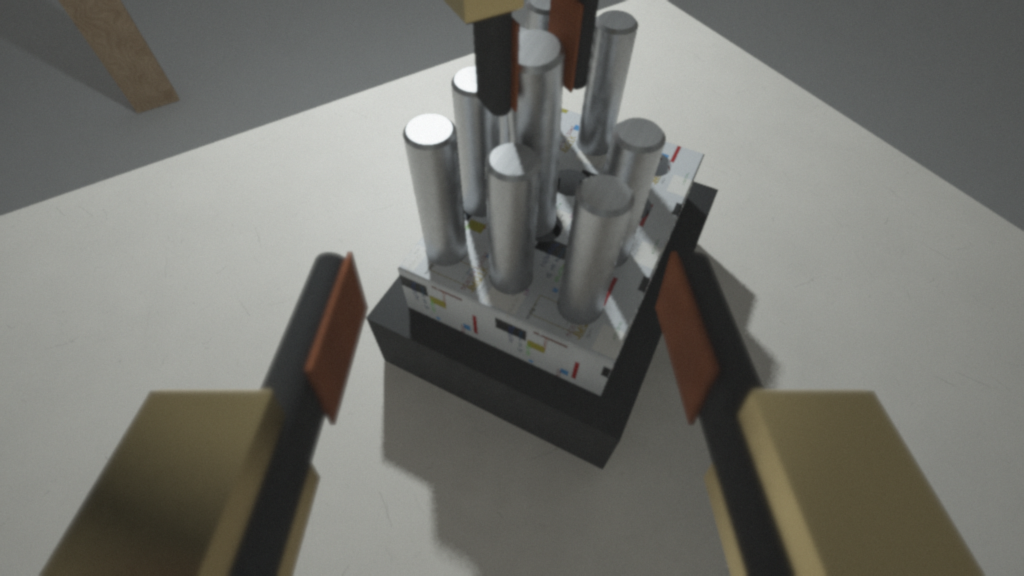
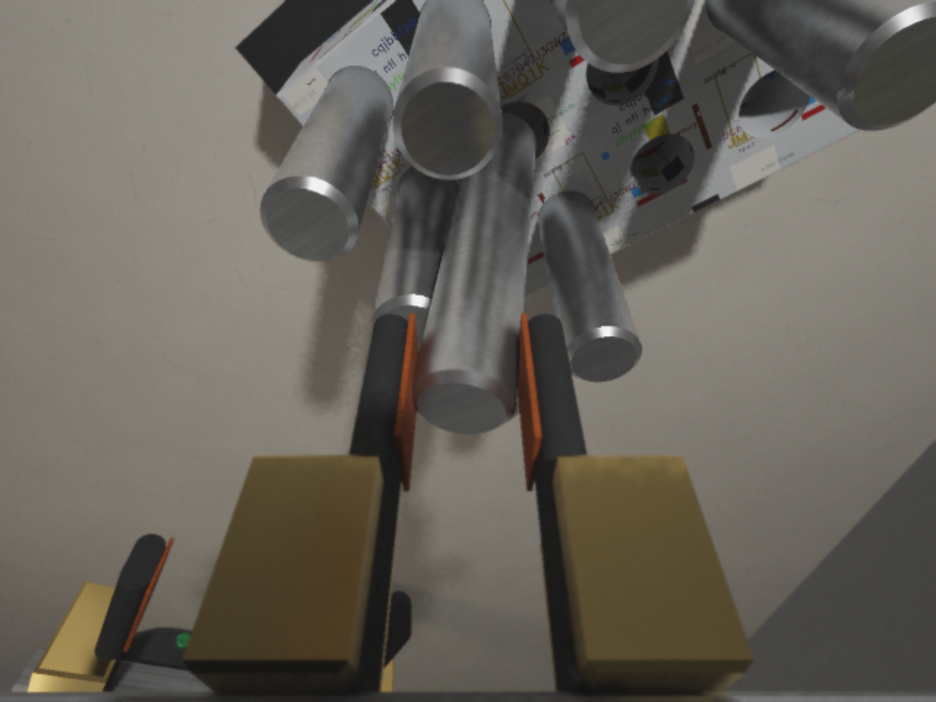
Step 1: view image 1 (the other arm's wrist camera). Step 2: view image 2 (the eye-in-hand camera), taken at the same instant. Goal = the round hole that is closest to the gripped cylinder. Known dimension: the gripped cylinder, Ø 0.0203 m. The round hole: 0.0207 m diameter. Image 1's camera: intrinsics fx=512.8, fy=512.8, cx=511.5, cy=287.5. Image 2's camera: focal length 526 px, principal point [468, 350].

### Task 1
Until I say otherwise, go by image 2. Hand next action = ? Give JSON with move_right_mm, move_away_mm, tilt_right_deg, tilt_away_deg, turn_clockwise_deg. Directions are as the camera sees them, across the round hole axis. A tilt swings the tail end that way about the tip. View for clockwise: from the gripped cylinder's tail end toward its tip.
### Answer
{"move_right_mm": 4.6, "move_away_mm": 1.0, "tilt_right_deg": 8, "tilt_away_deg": -4, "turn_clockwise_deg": 0}

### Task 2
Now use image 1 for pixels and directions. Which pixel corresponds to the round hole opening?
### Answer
[542, 226]

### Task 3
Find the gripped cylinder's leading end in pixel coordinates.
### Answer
[535, 221]

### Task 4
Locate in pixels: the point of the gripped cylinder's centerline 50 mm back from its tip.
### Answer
[534, 153]

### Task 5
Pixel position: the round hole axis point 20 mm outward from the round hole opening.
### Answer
[545, 198]

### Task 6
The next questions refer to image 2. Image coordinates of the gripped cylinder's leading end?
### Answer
[503, 142]

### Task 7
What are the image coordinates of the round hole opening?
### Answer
[517, 135]

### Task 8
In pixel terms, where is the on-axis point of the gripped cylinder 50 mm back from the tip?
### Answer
[487, 243]

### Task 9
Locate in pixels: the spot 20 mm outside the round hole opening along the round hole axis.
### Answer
[521, 162]

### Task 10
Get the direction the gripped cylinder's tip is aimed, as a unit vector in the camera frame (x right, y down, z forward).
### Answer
[0.12, -0.75, 0.64]

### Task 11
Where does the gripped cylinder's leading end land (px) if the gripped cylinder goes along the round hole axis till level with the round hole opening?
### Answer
[502, 135]

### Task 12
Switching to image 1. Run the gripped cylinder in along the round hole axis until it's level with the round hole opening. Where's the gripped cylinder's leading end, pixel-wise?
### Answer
[534, 229]

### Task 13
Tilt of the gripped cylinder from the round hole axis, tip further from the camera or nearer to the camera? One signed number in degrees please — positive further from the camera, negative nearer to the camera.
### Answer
+8.5

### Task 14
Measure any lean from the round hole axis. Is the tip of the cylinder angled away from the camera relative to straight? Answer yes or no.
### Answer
yes
